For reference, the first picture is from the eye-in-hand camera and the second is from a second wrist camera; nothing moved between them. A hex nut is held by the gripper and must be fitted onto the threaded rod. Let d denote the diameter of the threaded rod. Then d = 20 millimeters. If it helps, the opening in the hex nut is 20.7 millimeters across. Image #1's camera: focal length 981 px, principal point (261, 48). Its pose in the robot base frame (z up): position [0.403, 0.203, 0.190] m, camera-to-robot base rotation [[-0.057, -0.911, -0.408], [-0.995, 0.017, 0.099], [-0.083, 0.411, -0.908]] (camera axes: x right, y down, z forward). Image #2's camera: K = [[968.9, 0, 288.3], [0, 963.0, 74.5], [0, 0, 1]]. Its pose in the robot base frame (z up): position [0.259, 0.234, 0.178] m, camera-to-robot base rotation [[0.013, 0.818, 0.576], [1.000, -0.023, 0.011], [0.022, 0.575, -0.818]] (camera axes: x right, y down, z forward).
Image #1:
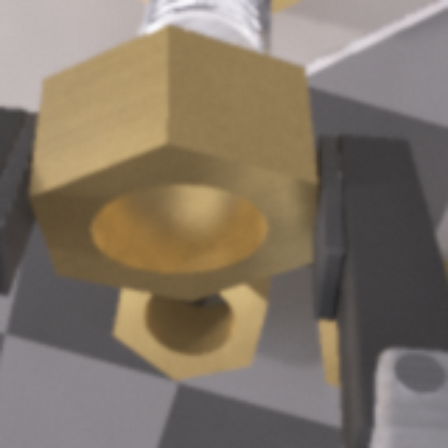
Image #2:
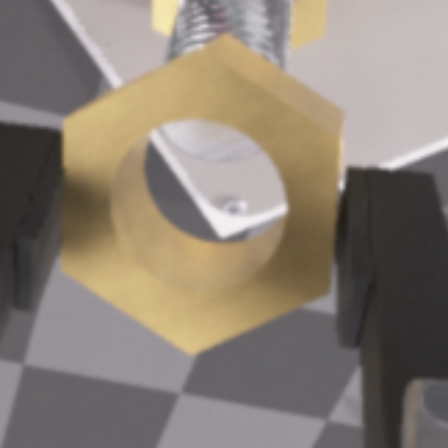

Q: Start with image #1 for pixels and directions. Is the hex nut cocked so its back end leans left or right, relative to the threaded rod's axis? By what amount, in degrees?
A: 8° right

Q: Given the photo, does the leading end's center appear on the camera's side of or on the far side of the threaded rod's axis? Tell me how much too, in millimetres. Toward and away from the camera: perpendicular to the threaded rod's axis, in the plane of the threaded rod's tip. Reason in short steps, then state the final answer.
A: Image #1: leading end at (180, 115), threaded rod at (200, 73)
Image #2: leading end at (220, 169), threaded rod at (218, 109)
Let g be the gap along the axis, d the offset away from image #1's camera, and s the offset to the right in image #1
s ≈ -1.6 mm
In image #1 it looks 5.8 mm out along the axis: 0.52 g + 0.85 d + 0.01 s = 5.8
In image #2 it looks 7.9 mm out along the axis: 0.53 g - 0.84 d - 0.04 s = 7.9
Solving: g = 13.0 mm, d = -1.1 mm
Final answer: 1.1 mm to the camera's side

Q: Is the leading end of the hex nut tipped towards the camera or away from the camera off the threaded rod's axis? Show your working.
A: Leading end at (180, 115)
10 mm back along its center line: (180, 181)
If it were straight, that would be at (172, 161)
The difference has a component of 21.6 px away from the camera
At about 6.59 px/mm, that's 21.6 / 6.59 = 3.3 mm
Its back end leans asin(3.3 / 10) = 19° that way, so its leading end points towards the camera
Final answer: Towards
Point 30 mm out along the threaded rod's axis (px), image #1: (178, 208)
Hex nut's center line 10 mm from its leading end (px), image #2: (207, 190)
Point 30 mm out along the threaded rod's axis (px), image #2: (195, 243)
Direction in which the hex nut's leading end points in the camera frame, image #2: [0.09, -0.16, 0.98]
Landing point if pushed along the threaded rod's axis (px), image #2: (228, 117)
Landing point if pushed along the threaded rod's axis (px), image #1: (189, 64)
